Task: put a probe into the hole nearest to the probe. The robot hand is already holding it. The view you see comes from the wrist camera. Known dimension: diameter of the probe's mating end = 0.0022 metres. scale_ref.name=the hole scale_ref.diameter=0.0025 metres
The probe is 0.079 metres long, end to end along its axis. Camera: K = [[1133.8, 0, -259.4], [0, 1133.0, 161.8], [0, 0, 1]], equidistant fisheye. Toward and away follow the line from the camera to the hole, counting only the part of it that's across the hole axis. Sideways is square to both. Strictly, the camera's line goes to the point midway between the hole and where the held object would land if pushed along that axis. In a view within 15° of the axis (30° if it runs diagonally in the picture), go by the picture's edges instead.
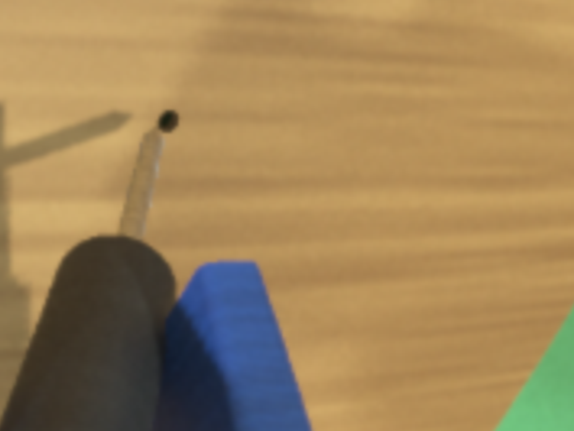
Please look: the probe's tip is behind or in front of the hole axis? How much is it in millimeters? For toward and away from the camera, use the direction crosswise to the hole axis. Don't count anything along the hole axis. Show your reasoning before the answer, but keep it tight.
Tip at [155, 127], hole at [168, 121]
Gap along the axis ≈ 4.7 mm
Pushed straight in, it lands at [135, 112]
Its miss has a component of 32.1 px toward the viewer
Scale that way ≈ 8.3 px/mm
Offset = 32.1 / 8.3 = 3.9 mm
Answer: in front, 3.9 mm
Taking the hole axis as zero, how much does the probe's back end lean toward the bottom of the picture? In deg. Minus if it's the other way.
22
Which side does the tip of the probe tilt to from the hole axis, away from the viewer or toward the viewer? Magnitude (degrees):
away, 23 deg
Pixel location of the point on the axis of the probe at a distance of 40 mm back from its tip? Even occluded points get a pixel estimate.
[91, 375]
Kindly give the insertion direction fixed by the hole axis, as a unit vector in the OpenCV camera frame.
[-0.11, -0.36, 0.93]
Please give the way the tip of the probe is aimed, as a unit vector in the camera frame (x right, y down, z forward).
[0.41, -0.44, 0.80]
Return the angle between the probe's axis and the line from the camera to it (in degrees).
25 deg
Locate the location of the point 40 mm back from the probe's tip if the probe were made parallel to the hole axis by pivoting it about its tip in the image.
[400, 326]
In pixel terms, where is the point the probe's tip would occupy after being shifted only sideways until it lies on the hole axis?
[189, 137]
